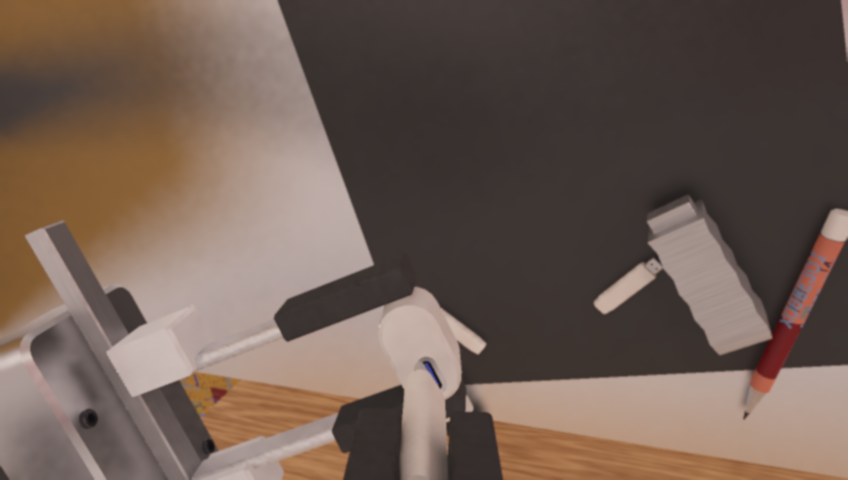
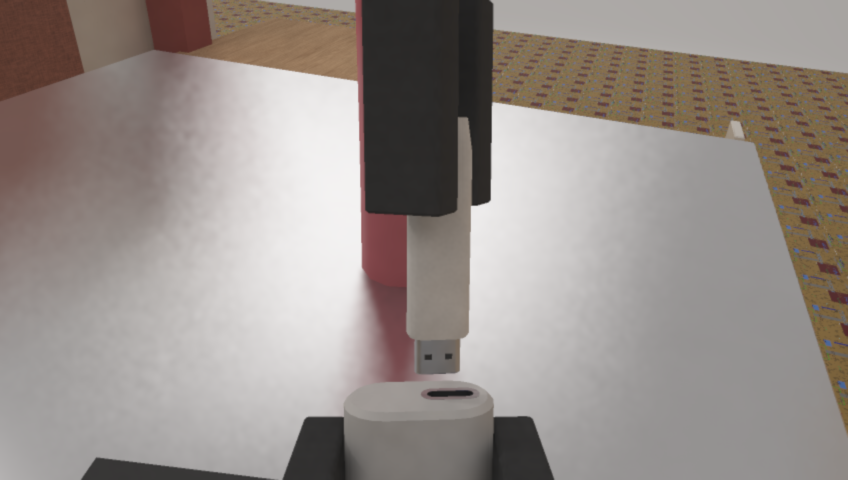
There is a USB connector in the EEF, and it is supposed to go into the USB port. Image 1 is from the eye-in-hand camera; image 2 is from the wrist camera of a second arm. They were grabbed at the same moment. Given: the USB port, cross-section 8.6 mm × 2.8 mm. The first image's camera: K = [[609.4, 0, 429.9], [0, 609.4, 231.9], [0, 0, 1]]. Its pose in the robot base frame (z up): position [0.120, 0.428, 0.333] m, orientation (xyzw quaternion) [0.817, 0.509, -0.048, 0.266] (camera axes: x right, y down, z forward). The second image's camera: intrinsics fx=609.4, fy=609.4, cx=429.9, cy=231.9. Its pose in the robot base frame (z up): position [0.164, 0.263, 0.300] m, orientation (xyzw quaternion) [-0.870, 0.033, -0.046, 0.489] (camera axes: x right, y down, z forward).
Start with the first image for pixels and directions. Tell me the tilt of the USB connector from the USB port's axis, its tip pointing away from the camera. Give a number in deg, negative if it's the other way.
0

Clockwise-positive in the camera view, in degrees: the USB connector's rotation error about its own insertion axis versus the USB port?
-3°

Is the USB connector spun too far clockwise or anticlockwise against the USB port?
anticlockwise

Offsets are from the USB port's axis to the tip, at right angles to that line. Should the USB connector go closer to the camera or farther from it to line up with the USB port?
Farther

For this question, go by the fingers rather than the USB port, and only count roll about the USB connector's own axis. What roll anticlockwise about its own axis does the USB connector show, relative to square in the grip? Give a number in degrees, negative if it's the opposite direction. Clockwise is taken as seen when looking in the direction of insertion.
+32

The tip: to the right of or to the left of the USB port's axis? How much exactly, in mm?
Left, 1 mm

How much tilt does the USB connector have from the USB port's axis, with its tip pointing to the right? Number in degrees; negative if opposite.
-1
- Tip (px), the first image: (425, 376)
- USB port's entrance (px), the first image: (431, 375)
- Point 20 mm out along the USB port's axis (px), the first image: (430, 417)
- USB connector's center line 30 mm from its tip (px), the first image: (424, 446)
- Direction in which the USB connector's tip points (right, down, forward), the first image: [0.00, -0.23, 0.97]
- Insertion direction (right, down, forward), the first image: [0.01, -0.22, 0.97]
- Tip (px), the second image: (437, 372)
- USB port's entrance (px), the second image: (450, 393)
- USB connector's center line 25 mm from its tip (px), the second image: (438, 235)
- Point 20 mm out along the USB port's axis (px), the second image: (451, 287)
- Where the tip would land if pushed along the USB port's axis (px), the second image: (437, 395)
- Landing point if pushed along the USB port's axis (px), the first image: (425, 368)

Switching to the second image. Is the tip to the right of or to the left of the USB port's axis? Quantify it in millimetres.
Left, 2 mm

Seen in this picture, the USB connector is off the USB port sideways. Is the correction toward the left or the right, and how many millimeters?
Toward the right, 2 mm

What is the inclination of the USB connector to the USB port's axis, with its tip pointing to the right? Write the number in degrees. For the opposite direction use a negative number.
0
